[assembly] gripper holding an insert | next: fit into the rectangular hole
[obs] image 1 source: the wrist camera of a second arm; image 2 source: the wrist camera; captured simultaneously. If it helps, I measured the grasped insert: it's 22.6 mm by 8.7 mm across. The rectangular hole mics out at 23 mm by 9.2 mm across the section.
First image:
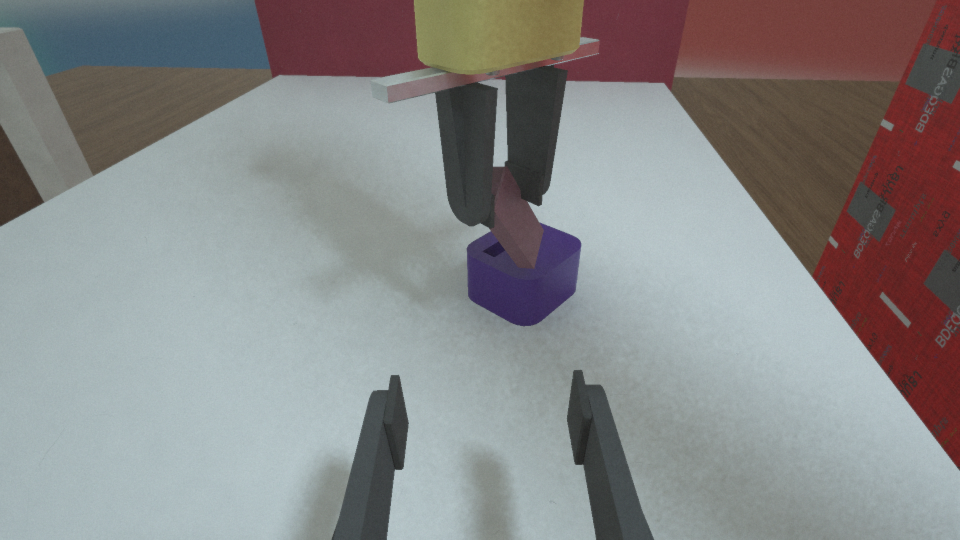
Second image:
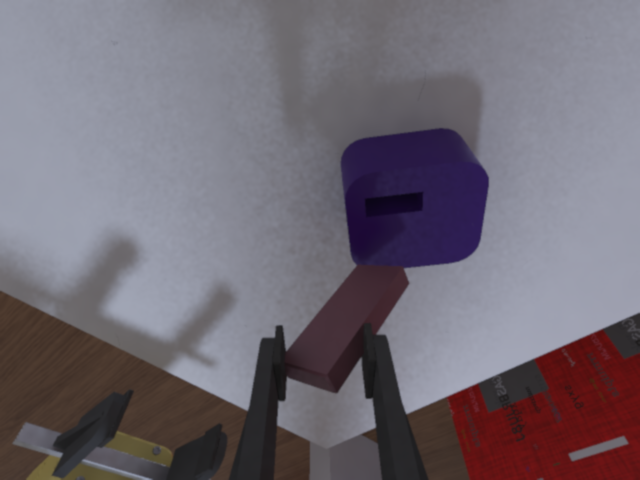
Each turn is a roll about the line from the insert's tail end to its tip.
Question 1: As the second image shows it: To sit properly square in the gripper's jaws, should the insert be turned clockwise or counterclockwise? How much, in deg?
26.5° clockwise

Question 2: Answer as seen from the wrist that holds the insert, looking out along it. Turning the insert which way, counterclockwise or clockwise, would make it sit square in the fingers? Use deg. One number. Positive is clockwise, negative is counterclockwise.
26.5
